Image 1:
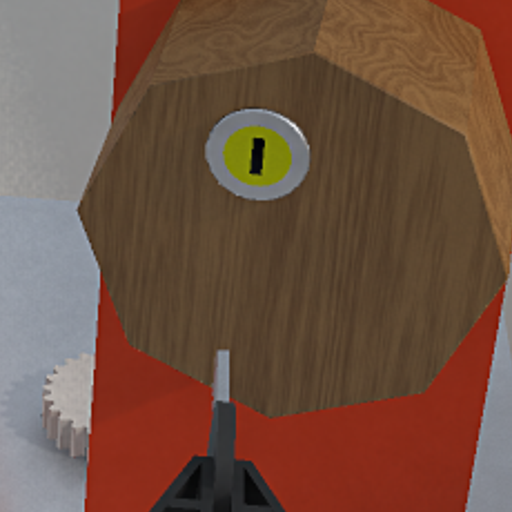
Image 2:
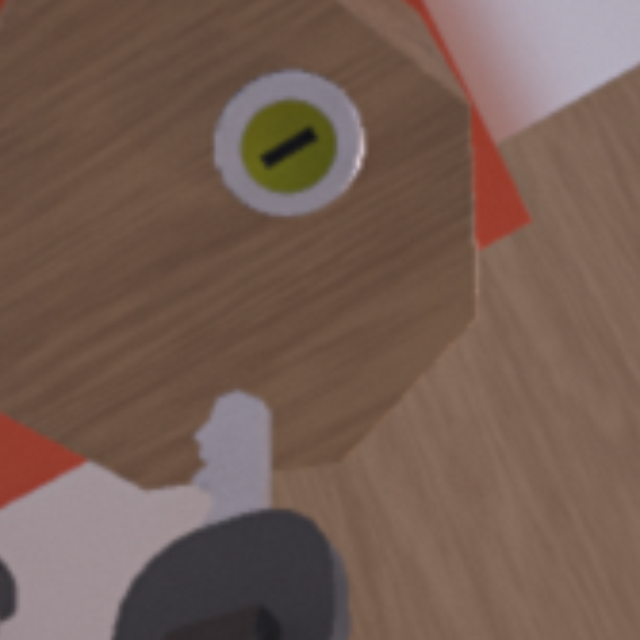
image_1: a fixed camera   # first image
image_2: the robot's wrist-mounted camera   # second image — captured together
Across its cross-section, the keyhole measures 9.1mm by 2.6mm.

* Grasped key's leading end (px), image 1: [221, 355]
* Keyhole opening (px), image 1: [257, 156]
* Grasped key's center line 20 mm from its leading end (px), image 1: [219, 429]
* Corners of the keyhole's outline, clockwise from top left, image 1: [253, 137], [265, 138], [261, 175], [249, 173]
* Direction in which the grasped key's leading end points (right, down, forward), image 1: [0.02, -0.65, 0.76]
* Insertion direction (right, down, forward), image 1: [0.16, -0.51, 0.85]
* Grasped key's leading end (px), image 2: [232, 400]
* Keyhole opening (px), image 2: [288, 147]
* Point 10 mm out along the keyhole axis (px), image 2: [293, 173]
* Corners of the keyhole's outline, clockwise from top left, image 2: [258, 156], [310, 124], [319, 139], [267, 170]
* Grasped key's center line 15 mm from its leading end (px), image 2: [229, 500]
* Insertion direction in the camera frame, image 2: [-0.03, -0.59, 0.81]
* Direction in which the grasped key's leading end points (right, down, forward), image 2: [0.01, -0.74, 0.67]
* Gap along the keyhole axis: 55.6 mm
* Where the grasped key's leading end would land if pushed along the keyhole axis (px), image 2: [222, 203]
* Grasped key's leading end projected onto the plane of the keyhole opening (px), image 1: [261, 210]
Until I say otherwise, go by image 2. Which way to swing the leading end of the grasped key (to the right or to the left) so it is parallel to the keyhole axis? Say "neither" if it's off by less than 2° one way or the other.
Left
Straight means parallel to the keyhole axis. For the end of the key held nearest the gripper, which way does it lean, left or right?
left
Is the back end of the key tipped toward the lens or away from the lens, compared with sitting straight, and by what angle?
Away from the lens, 12°
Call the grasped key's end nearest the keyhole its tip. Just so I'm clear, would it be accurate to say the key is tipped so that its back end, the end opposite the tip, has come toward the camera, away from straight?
No
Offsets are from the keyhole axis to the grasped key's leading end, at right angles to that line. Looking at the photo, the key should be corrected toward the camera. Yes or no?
Yes
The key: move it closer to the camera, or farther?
Closer
